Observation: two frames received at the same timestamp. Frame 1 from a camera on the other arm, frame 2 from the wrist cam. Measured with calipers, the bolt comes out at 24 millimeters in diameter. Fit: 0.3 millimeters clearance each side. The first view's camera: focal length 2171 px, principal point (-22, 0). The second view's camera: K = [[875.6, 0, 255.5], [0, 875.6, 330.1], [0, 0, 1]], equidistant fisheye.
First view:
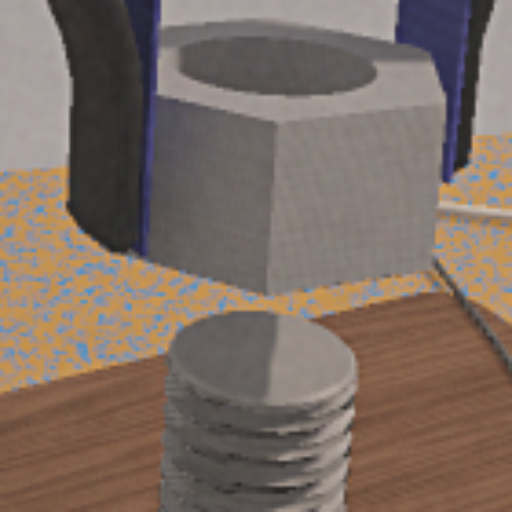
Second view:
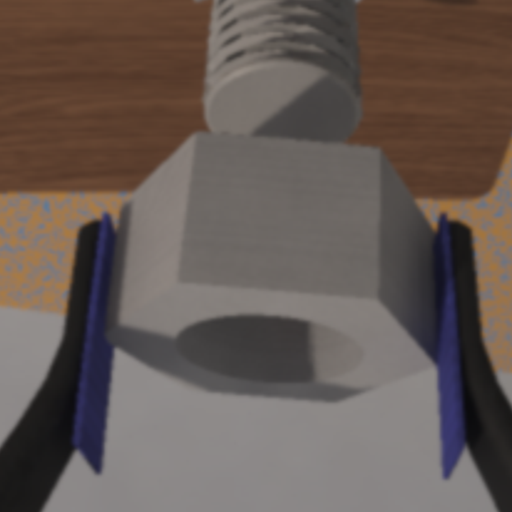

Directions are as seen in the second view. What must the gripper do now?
Tilt the grasped nut's tail end 2.6° to the right and 4.2° nearer to the camera, pivoting on its leading end. Move the grasped nut 2 mm nearer to the camera. Then push it straight on.
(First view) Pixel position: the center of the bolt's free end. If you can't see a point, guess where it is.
(262, 352)
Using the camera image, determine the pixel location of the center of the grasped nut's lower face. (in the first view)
(262, 227)
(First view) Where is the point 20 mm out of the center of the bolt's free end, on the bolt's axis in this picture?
(273, 204)
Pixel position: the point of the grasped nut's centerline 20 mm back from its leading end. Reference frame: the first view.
(272, 68)
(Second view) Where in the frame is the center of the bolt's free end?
(282, 117)
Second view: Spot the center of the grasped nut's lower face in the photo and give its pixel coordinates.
(279, 215)
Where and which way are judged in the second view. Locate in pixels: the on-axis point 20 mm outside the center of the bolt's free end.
(280, 231)
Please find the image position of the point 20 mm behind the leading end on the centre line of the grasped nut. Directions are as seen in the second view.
(269, 349)
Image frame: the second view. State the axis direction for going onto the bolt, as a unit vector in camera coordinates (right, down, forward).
[0.03, -0.90, 0.44]
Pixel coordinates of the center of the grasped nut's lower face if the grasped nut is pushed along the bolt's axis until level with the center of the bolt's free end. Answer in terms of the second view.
(281, 126)
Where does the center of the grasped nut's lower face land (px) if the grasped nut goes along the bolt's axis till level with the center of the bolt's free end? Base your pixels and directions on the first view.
(253, 344)
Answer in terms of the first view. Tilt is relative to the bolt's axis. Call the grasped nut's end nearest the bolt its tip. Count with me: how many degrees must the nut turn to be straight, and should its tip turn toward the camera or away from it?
5.0 degrees, away from the camera.
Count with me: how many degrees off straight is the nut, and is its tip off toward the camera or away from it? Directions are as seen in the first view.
5.0 degrees, toward the camera.
